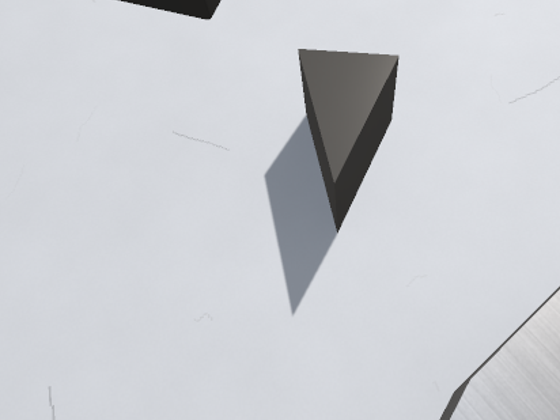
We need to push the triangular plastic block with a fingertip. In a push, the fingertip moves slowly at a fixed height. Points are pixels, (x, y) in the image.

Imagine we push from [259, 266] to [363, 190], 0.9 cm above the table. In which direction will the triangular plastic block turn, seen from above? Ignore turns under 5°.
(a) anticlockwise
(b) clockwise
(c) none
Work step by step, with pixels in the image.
In the image, it goes mostly right.
The center of mass is at [344, 125]. Projected to the push's height, it's at [345, 139].
The push's line passes below the center of mass.
Pushing right, below the center of mass, turns it counterclockwise.
Answer: a
